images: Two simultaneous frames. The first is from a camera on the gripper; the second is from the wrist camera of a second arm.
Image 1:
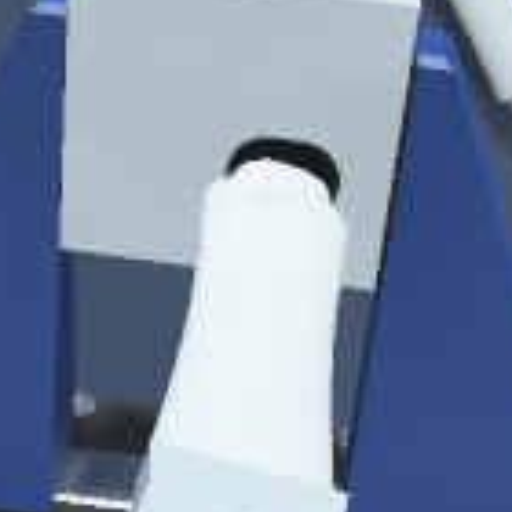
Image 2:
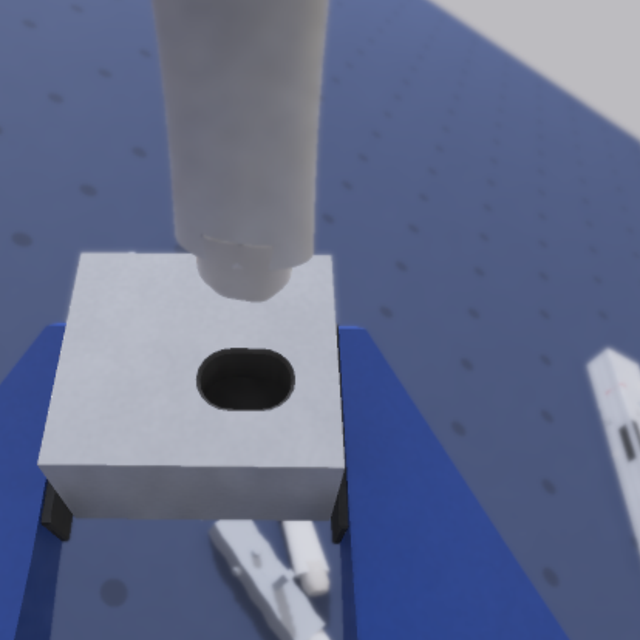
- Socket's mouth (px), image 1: (282,179)
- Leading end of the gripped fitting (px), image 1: (280,188)
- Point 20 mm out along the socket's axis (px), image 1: (268,278)
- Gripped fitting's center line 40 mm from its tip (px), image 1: (244,454)
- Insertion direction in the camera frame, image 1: [0.03, -0.59, 0.81]
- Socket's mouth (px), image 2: (245,378)
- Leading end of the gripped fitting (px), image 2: (244,281)
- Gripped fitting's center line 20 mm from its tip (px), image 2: (240,99)
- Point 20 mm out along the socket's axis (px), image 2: (241,251)
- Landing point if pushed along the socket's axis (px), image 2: (246,347)
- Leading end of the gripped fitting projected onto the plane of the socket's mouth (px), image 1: (287,138)
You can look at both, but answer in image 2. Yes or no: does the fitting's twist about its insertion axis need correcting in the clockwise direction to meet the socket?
No
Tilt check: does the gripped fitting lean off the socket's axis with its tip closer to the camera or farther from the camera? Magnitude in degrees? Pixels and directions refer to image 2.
Farther, 1°
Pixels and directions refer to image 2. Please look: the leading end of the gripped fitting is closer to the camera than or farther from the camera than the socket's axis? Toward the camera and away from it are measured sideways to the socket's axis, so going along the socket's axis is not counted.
Farther
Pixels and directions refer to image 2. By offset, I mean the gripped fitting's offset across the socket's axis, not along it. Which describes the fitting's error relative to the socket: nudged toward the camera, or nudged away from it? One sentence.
It's nudged away from the camera.
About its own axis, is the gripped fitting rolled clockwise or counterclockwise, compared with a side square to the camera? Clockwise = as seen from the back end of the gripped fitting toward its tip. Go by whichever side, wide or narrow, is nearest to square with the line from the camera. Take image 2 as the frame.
Clockwise
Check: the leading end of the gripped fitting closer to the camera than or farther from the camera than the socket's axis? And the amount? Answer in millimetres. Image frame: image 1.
Closer, 4 mm
